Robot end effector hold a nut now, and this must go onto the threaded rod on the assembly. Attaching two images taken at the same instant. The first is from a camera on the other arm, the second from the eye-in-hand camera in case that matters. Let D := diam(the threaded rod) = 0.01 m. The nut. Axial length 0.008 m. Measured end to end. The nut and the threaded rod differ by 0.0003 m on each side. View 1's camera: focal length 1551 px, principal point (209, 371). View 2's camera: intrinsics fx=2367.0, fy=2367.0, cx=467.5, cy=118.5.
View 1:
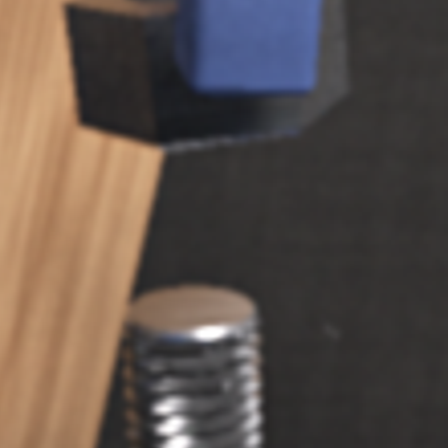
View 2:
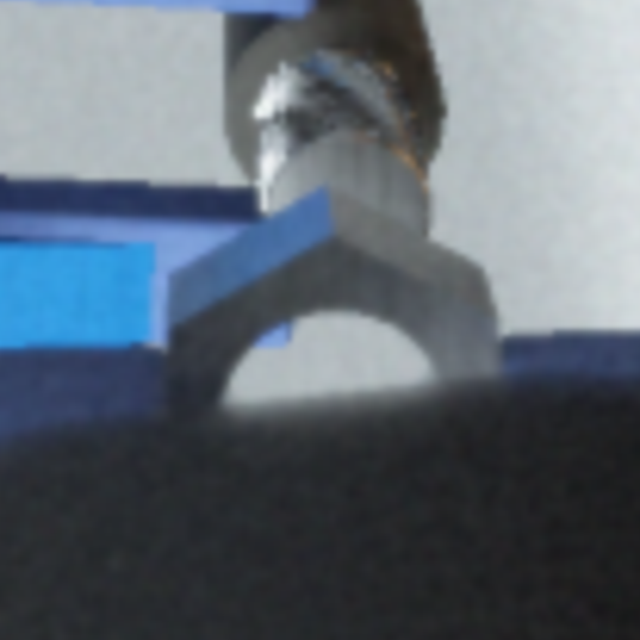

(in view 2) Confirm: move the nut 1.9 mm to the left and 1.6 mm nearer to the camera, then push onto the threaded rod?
Not yet. That move goes the wrong way. Swing the nut's back end 4 deg further from the camera, pivoting on its leading end. Move the nut 1.9 mm to the right and 1.6 mm nearer to the camera. Then guide it straight on.

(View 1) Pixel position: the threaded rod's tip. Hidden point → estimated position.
(190, 308)

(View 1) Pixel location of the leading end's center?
(214, 112)

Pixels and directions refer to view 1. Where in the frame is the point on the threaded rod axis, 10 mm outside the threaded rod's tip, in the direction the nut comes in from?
(187, 174)

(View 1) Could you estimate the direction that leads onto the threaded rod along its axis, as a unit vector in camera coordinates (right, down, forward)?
[0.02, 0.92, 0.39]

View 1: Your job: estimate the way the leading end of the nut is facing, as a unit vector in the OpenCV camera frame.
[0.09, 0.91, 0.40]

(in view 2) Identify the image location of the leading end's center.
(327, 353)

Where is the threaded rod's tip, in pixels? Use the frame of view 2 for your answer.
(348, 213)

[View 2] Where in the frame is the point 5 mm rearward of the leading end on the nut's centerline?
(331, 389)

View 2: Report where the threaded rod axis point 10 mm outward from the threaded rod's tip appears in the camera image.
(357, 284)

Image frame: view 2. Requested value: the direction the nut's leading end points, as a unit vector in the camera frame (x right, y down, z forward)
[-0.09, -0.26, 0.96]

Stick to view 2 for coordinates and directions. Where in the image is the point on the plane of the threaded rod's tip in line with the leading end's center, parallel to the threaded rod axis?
(317, 242)

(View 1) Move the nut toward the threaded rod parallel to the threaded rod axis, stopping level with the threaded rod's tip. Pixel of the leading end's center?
(217, 316)
